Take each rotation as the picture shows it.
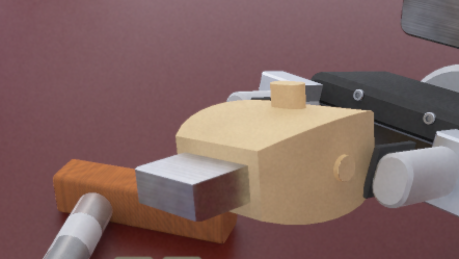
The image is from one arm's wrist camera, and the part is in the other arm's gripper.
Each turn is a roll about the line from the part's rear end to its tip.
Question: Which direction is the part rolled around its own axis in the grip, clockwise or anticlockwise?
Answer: Anticlockwise
